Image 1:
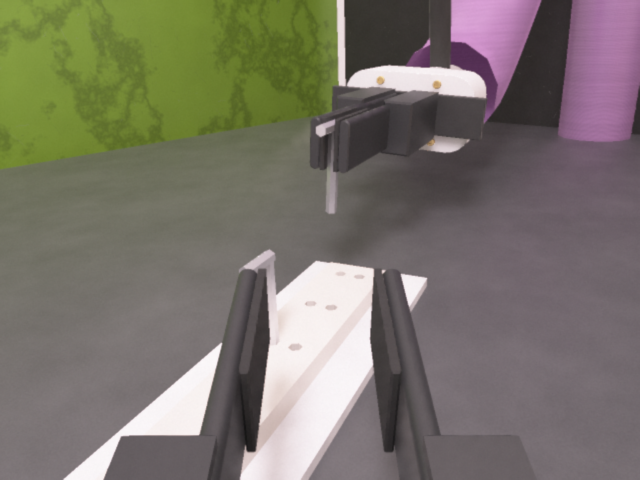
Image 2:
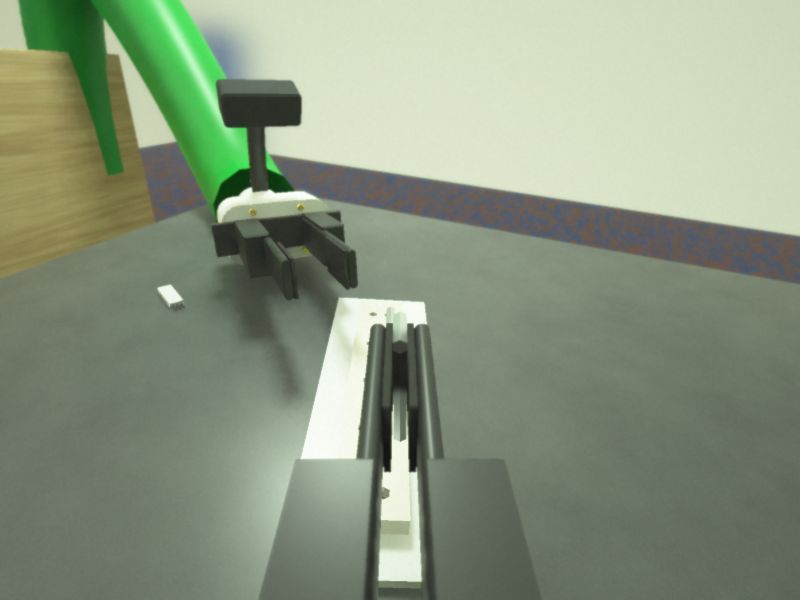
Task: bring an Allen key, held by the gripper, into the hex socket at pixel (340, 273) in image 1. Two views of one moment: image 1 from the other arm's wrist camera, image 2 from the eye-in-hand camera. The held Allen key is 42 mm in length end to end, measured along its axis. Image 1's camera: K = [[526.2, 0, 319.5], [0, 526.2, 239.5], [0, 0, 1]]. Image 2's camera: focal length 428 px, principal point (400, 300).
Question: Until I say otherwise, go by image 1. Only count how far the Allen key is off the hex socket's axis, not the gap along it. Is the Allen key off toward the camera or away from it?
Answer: away

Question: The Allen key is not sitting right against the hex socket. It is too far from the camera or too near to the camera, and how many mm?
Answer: Too far from the camera, by 1.9 mm.
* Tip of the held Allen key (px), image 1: (331, 212)
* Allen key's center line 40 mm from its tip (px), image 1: (334, 123)
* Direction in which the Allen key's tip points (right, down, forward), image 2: [0.00, 0.87, 0.49]

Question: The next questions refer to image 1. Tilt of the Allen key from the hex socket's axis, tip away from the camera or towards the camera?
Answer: Away

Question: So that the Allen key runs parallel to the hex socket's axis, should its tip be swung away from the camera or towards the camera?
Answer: Towards
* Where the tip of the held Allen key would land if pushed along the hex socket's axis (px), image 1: (332, 272)
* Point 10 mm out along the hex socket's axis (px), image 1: (340, 254)
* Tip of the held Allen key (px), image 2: (399, 437)
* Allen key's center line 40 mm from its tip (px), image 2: (399, 339)
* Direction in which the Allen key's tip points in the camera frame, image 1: [-0.03, 0.92, 0.39]
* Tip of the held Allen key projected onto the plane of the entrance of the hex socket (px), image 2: (394, 494)
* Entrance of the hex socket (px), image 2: (383, 493)
